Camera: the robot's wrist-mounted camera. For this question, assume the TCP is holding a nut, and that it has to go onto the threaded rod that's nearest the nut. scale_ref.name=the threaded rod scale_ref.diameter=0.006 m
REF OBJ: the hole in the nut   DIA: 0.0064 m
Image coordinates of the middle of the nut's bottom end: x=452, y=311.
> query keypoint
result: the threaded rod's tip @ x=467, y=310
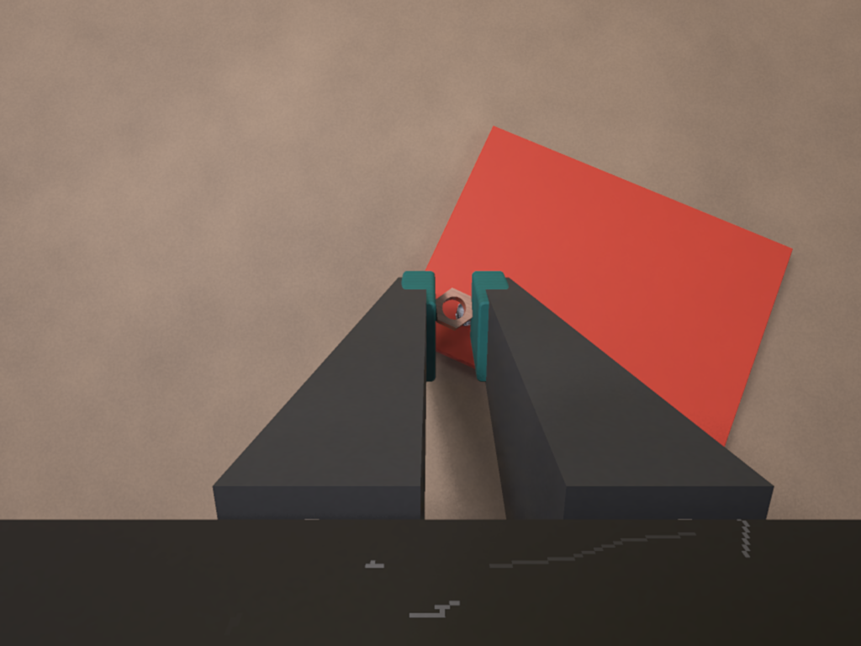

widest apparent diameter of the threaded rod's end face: 20 px
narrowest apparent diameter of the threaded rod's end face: 20 px
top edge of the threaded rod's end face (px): x=467, y=300
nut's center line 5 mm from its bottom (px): x=454, y=307
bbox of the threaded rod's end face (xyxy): [457, 300, 477, 320]
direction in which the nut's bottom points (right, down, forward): [-0.07, 0.17, 0.98]

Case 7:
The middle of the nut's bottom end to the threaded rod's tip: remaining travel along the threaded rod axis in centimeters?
Can't tell exactly when looking along the axis: probably 0 to 1.8 cm. A look from the side would help.
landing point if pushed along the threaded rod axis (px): x=451, y=314
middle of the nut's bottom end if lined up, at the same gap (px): x=468, y=306

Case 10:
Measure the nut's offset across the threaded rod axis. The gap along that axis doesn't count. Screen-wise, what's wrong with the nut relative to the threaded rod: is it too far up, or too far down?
It's too far down on the screen.
